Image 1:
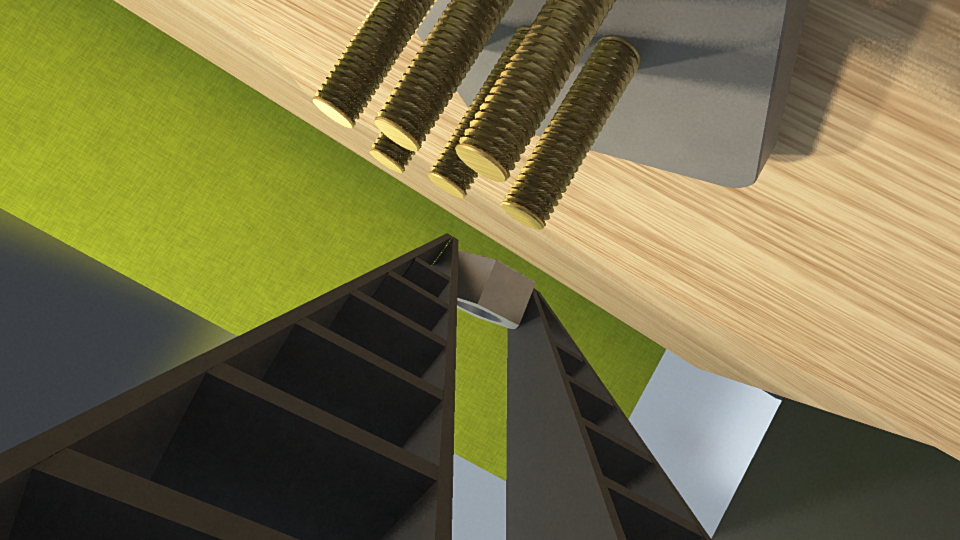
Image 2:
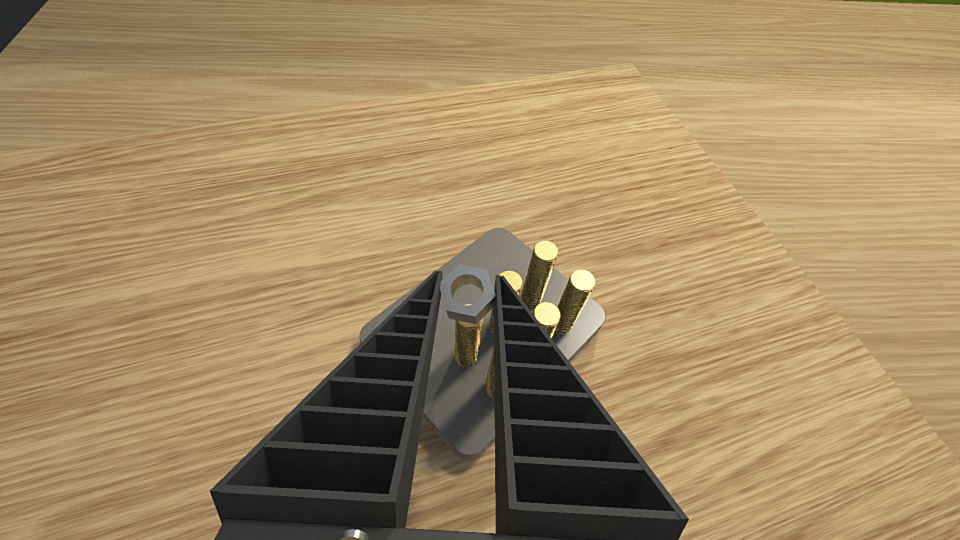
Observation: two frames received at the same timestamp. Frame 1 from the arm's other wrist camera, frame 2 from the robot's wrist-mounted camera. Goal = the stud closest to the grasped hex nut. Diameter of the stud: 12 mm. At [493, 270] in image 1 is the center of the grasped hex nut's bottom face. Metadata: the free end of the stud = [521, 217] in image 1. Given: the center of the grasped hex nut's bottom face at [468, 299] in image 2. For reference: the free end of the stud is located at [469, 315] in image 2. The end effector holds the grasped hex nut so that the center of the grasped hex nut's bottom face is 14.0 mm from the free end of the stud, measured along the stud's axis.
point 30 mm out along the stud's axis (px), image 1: [454, 328]
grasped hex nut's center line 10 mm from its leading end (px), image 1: [477, 310]
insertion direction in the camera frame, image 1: [0.51, -0.85, 0.09]
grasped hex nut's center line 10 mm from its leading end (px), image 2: [466, 289]
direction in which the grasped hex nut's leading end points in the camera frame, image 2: [0.04, 0.41, 0.91]
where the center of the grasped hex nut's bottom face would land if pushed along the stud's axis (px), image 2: [467, 315]
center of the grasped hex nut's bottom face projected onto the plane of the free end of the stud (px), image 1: [524, 219]

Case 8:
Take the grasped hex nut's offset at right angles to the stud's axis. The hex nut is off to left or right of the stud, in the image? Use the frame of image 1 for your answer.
Right

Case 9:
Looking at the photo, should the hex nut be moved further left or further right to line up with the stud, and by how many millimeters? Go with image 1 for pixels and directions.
Further left, 0.9 mm

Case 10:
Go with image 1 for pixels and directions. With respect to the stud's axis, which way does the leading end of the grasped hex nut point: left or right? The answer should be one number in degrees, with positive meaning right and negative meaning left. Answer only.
-8

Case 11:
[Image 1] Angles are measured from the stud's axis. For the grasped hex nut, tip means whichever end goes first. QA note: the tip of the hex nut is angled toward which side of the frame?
Left

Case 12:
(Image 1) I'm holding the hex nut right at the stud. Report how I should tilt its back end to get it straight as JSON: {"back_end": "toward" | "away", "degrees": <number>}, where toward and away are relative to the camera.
{"back_end": "away", "degrees": 7}

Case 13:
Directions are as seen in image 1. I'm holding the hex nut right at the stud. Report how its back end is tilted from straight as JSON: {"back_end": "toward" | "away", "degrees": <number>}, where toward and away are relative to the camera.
{"back_end": "toward", "degrees": 7}

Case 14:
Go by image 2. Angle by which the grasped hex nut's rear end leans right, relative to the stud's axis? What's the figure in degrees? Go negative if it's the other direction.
-5

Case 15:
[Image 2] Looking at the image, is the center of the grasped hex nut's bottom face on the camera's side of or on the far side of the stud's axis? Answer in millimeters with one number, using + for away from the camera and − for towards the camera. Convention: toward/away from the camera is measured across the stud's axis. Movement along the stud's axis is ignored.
+0.1
